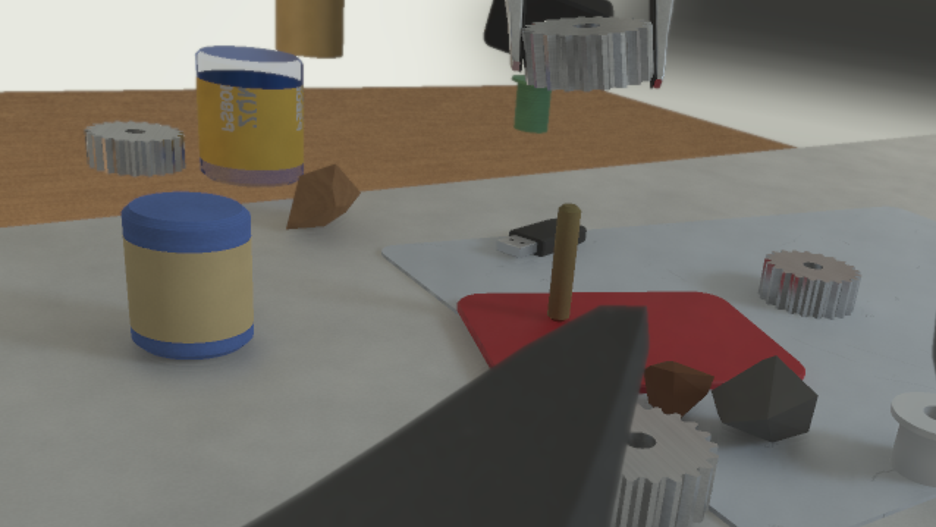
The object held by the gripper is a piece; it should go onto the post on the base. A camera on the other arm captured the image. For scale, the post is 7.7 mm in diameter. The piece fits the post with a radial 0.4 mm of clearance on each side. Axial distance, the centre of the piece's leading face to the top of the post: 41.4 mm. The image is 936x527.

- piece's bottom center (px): (589, 78)
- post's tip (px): (570, 205)
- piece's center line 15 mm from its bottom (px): (586, 27)
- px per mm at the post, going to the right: 3.1
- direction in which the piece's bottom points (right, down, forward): [0.03, 0.89, 0.46]
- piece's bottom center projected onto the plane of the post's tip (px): (575, 208)
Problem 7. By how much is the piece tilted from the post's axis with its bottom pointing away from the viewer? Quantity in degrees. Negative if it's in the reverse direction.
3
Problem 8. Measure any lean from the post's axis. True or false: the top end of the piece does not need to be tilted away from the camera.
False
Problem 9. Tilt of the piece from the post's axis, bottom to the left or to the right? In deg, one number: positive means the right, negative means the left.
10
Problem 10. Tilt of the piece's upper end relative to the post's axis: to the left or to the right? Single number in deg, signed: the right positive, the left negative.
-10
